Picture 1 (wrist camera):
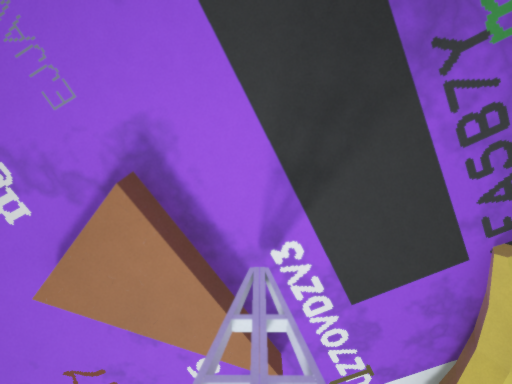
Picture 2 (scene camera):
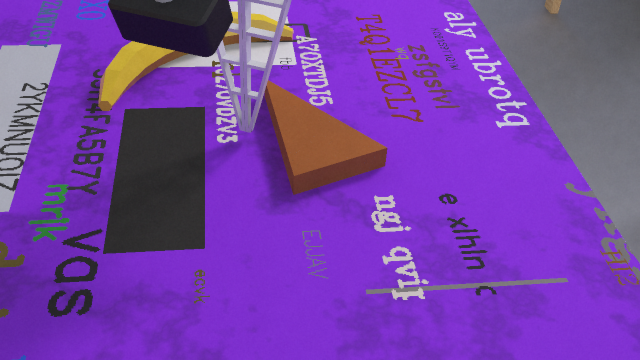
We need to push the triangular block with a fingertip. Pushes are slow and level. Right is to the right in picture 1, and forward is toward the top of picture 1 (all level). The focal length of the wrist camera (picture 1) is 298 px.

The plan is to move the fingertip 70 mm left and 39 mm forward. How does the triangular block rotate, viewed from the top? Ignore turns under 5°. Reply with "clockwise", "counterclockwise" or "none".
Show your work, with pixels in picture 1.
The push goes from [259, 271] to [67, 180].
In picture 1, it goes mostly left.
The center of mass is at [156, 285].
The push's line passes above the center of mass.
Pushing left, above the center of mass, turns it counterclockwise.
Answer: counterclockwise
